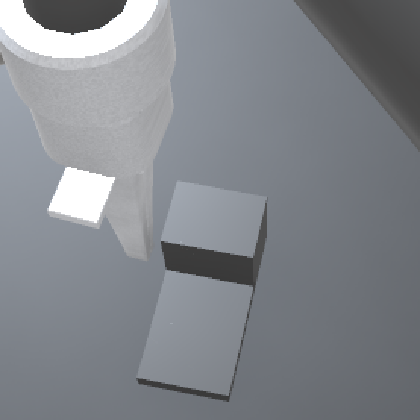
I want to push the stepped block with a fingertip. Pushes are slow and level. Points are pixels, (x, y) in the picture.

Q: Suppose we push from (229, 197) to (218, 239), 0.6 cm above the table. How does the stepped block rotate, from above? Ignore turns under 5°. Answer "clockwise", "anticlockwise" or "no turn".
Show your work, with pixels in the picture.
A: In the picture, it goes mostly down.
The center of mass is at (210, 264). Projected to the push's height, it's at (212, 273).
The push's line passes through the center of mass.
Pushing down, through the center of mass, slides it with almost no turn.
Answer: no turn
